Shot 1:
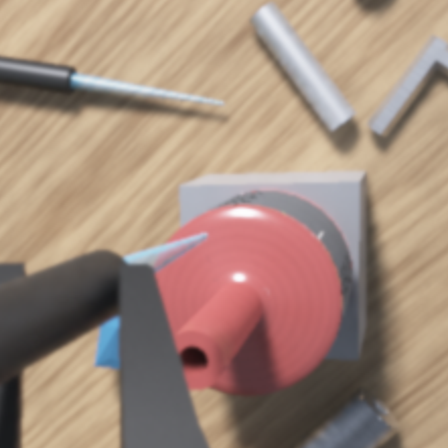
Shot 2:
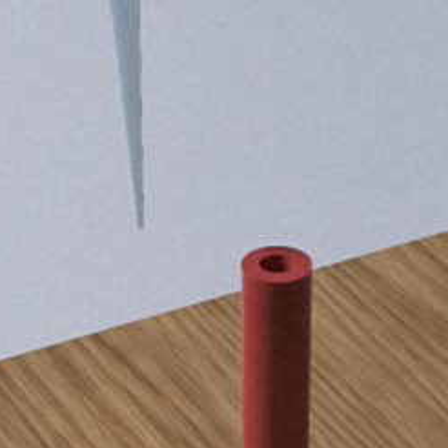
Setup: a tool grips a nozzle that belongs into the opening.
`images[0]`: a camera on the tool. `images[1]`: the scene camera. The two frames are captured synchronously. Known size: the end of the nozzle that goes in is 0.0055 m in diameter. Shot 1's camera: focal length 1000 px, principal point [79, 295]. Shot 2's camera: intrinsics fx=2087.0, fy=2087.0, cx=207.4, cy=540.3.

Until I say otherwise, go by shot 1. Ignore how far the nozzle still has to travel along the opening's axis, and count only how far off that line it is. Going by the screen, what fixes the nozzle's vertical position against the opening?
Bring it lower
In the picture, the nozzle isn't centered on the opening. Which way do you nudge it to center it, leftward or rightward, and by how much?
Leftward, 2.1 mm
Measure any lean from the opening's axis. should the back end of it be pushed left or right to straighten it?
right
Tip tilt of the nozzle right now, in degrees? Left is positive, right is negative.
-4°
